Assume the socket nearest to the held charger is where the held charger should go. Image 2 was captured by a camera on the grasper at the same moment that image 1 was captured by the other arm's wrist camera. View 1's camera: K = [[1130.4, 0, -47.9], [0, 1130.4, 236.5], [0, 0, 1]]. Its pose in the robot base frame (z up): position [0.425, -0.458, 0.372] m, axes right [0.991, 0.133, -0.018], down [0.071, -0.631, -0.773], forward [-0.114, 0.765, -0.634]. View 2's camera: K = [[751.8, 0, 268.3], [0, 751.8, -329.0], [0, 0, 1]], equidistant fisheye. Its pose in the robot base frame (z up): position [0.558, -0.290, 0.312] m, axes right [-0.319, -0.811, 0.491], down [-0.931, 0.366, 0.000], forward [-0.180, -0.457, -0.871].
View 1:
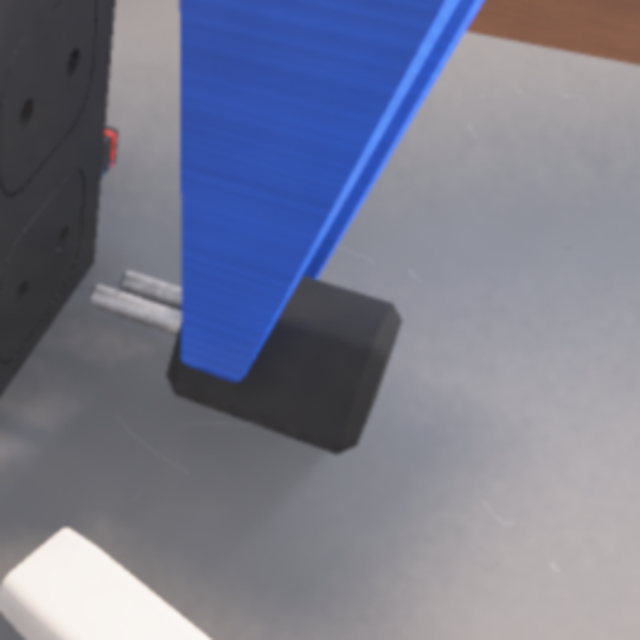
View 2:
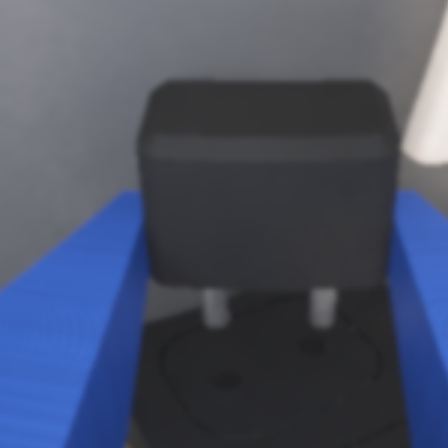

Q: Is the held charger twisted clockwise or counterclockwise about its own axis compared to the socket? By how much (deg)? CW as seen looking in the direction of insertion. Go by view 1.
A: 29° clockwise

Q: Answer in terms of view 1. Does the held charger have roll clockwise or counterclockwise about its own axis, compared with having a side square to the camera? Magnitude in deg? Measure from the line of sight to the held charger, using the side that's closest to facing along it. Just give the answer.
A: 14° counterclockwise

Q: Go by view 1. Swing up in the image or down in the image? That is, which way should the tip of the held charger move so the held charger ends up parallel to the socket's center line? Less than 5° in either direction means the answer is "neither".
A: neither
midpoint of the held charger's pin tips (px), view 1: (108, 287)
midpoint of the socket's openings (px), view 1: (42, 265)
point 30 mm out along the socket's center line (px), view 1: (187, 314)
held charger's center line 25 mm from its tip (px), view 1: (234, 329)
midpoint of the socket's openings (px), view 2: (270, 363)
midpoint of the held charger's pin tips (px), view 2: (268, 321)
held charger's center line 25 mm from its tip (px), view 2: (268, 231)
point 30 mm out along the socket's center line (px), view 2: (270, 266)
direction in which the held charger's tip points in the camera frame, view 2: [0.00, 1.00, 0.00]
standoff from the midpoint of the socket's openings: 14 mm
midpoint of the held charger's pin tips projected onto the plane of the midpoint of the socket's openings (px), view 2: (268, 363)
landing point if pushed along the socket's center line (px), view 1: (43, 265)
